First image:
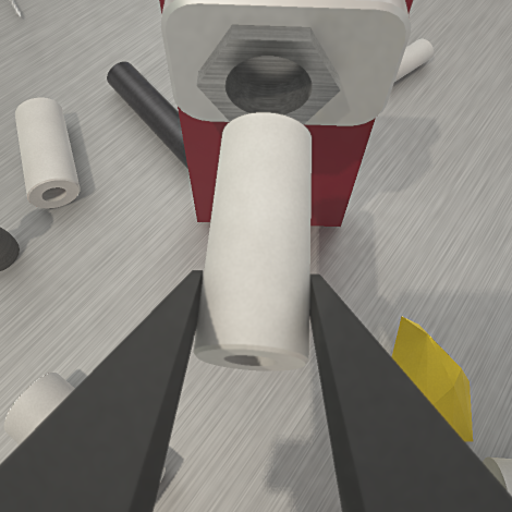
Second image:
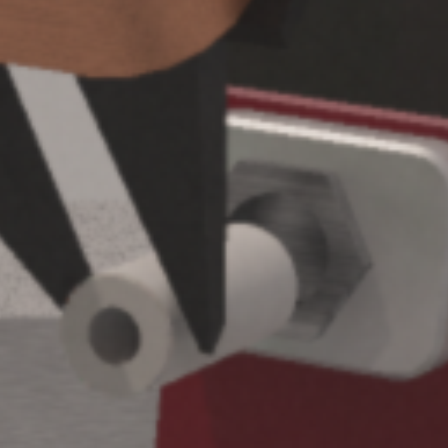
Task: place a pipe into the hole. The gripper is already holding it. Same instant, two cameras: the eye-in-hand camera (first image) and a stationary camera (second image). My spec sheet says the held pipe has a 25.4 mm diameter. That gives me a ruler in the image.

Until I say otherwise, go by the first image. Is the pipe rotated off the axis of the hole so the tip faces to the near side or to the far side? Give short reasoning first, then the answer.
Tip at (266, 139)
50 mm back along its center line: (253, 321)
If it were straight, that would be at (262, 318)
The difference has a component of 4.2 px to the far side
At about 1.41 px/mm, that's 4.2 / 1.41 = 3.0 mm
Its back end leans asin(3.0 / 50) = 3° that way, so its tip points to the near side
=> Near side

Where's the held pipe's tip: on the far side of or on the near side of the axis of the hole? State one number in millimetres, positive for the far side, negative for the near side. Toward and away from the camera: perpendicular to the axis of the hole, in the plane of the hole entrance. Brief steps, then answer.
The first image: tip at (266, 139), hole at (268, 88)
The second image: tip at (243, 282), hole at (273, 251)
Let g be the gap along the axis, d the offset away from the first image's camera, and s the offset to the right in the first image
s ≈ -0.1 mm
In the first image it looks 14.5 mm out along the axis: 0.73 g + 0.69 d = 14.5
In the second image it looks 4.5 mm across the axis (down is positive): 0.92 d + 0.4 s = 4.5
Solving: g = 15.2 mm, d = 4.9 mm
=> +4.9

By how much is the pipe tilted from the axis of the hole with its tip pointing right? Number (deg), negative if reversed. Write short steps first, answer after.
Tip at (266, 139)
50 mm back along its center line: (253, 321)
If it were straight, that would be at (262, 318)
The difference has a component of 8.8 px left
At about 4.44 px/mm, that's 8.8 / 4.44 = 2.0 mm
Its back end leans asin(2.0 / 50) = 2° that way, so its tip points right
=> +2
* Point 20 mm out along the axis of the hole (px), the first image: (267, 142)
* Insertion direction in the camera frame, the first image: [0.03, -0.80, 0.61]
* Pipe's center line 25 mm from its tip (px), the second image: (190, 304)
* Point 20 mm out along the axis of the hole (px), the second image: (237, 262)
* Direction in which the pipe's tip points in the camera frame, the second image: [0.43, -0.14, 0.89]
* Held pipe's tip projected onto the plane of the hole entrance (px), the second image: (271, 273)
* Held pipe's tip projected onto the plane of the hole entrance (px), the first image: (267, 99)
